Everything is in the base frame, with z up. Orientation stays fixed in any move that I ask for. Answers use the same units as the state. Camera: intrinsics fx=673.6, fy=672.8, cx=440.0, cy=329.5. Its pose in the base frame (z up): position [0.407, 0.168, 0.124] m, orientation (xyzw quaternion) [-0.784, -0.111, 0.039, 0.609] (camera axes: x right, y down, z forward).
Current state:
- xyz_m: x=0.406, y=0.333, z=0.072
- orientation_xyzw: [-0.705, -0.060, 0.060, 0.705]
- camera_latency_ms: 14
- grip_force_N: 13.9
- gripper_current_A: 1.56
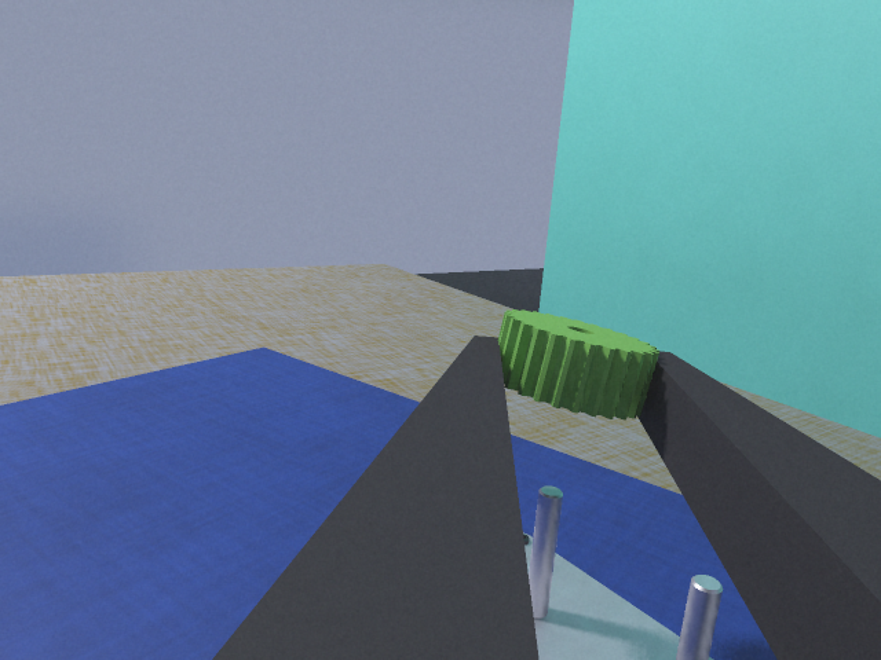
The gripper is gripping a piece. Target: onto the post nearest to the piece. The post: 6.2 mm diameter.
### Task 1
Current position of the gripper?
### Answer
x=0.406, y=0.333, z=0.072
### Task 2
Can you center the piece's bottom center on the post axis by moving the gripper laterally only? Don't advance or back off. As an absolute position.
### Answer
x=0.406, y=0.334, z=0.072
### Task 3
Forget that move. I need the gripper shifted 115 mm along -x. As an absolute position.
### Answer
x=0.291, y=0.333, z=0.072
